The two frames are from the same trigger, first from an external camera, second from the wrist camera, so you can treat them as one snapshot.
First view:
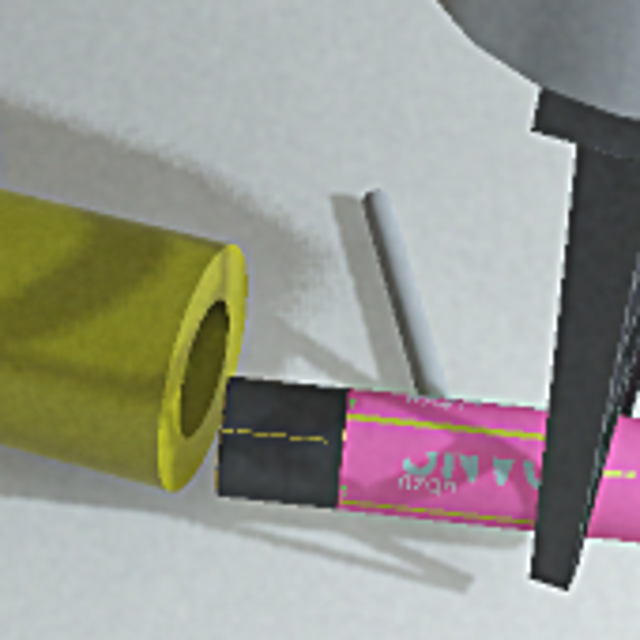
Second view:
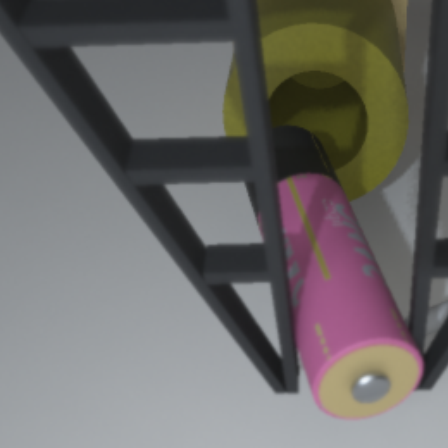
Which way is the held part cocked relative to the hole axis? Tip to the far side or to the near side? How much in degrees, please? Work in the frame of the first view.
Near side, 12°
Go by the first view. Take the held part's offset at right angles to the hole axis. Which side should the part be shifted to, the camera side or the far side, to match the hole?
The far side, 0.7 mm.
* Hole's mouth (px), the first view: [204, 368]
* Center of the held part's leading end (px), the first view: [220, 435]
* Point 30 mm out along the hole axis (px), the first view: [451, 432]
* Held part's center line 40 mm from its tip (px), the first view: [567, 473]
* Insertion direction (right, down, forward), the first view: [-0.90, -0.23, 0.37]
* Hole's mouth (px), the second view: [316, 124]
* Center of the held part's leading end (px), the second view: [284, 166]
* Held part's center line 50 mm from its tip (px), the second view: [369, 383]
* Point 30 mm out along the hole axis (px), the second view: [312, 233]
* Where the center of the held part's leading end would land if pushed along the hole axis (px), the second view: [285, 153]
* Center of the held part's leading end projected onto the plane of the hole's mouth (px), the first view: [187, 426]
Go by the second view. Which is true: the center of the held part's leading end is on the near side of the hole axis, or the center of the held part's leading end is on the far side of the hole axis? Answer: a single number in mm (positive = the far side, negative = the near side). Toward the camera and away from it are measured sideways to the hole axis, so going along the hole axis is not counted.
5.4
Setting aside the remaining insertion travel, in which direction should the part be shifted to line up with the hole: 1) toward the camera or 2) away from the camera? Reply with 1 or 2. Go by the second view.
1
